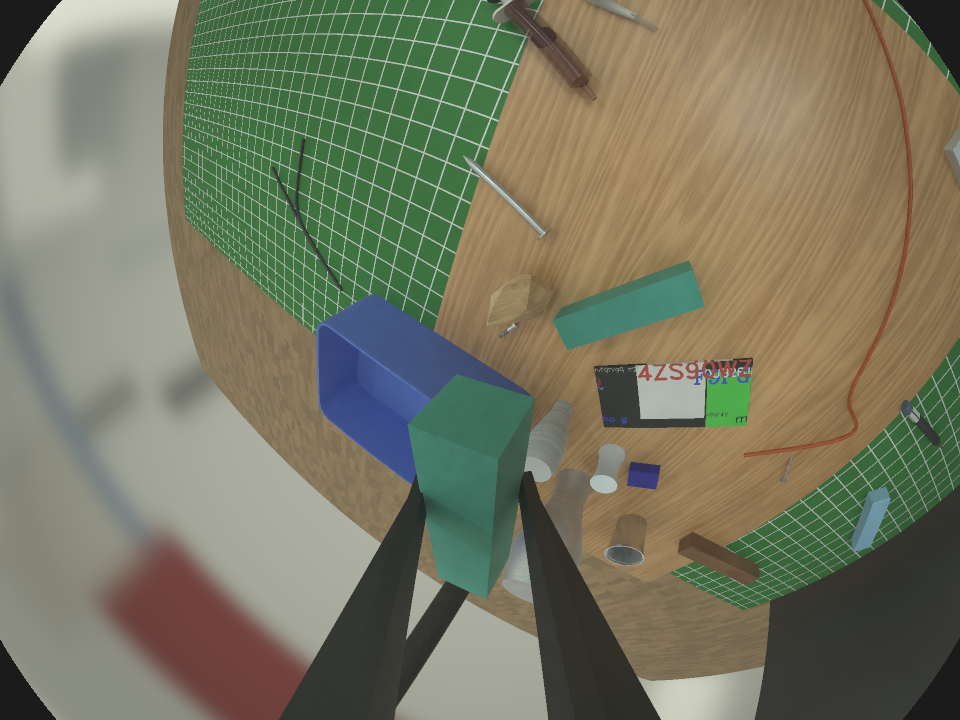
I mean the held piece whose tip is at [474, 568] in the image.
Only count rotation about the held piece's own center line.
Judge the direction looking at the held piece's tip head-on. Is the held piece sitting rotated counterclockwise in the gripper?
yes
